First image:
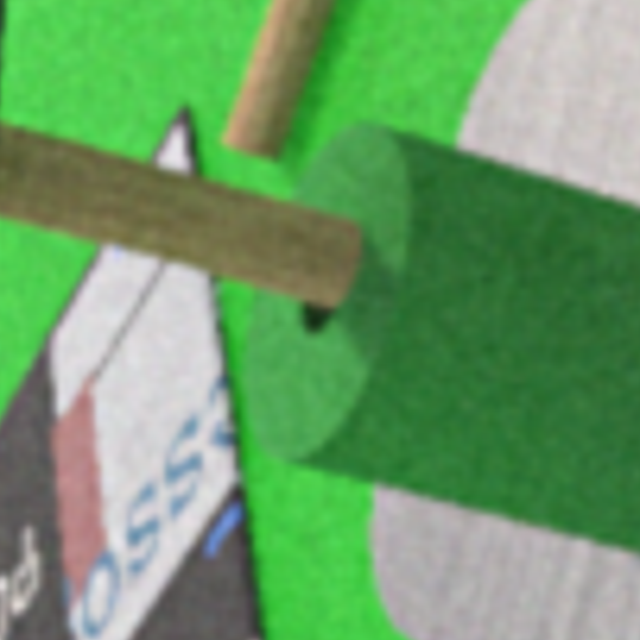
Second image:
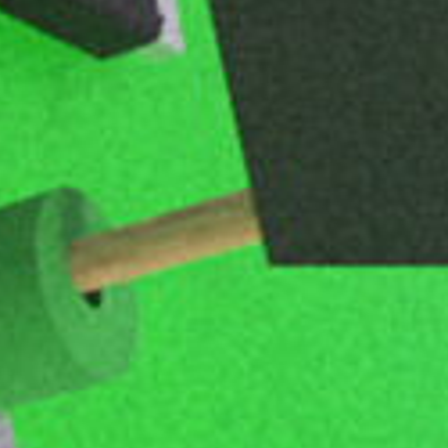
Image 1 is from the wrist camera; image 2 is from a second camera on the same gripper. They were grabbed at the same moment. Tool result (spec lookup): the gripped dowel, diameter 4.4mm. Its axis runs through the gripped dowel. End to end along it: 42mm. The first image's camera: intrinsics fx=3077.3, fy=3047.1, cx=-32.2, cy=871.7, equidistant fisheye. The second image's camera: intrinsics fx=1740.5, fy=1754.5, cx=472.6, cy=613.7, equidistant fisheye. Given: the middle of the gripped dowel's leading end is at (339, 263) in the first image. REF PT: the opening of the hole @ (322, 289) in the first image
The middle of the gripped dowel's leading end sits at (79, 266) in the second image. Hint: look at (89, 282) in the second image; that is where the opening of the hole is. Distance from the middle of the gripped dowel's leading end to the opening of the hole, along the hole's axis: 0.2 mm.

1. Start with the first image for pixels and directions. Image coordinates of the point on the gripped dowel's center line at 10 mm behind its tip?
(145, 208)
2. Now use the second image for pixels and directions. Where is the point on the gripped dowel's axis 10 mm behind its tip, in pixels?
(184, 234)
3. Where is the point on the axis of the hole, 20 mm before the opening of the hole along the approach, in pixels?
(305, 218)
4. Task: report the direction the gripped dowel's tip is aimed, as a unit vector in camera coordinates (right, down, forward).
[-0.94, 0.19, 0.29]
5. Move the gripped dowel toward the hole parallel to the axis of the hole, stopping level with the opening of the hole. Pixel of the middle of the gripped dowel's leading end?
(77, 267)
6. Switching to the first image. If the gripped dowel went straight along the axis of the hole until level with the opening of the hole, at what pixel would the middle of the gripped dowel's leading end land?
(342, 264)
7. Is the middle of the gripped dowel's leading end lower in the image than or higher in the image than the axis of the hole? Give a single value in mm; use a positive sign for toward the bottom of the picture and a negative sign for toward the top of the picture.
-1.4
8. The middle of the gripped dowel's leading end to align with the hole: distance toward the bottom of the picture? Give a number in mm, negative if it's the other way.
+1.4
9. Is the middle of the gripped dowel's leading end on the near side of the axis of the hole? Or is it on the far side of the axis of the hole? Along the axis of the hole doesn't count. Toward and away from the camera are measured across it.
Near side
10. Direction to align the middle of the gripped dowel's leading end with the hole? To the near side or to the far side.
Far side
